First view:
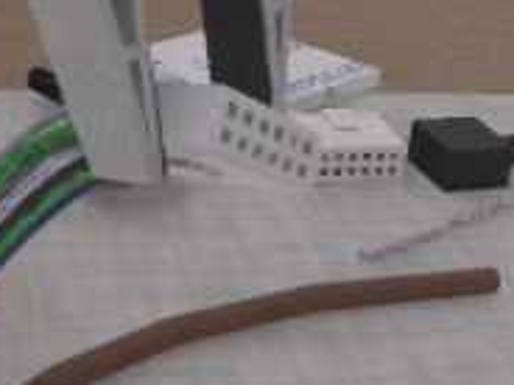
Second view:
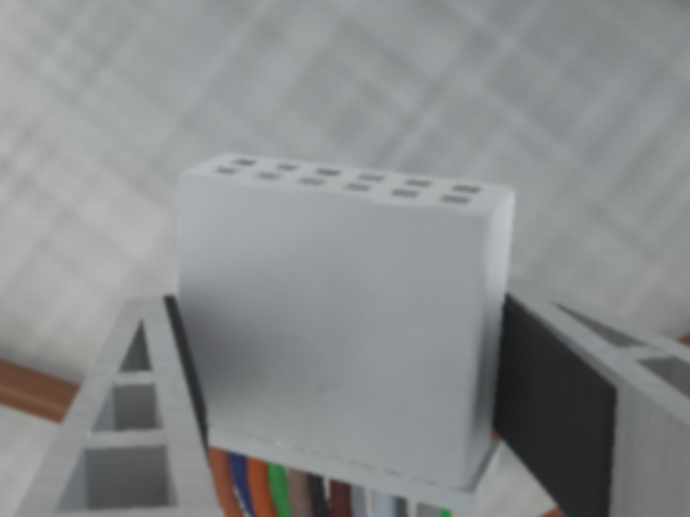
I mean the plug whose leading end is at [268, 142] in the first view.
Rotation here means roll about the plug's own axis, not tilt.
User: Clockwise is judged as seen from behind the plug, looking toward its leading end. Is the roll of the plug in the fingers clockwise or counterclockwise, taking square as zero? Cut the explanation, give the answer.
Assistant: Counterclockwise
